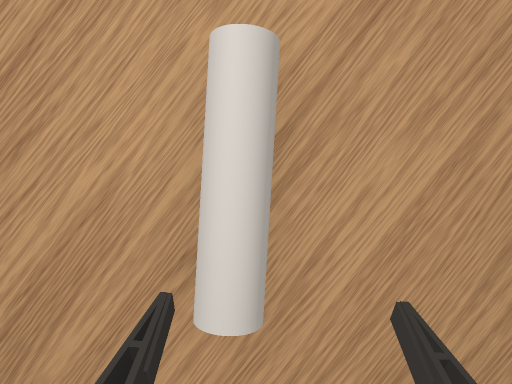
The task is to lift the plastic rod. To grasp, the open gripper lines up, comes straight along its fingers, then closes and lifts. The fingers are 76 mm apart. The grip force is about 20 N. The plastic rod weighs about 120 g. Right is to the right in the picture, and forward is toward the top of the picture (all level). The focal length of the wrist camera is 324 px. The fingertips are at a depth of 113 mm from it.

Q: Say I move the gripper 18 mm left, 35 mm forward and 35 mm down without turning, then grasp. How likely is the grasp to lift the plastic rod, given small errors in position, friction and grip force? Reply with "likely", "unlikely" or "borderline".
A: unlikely
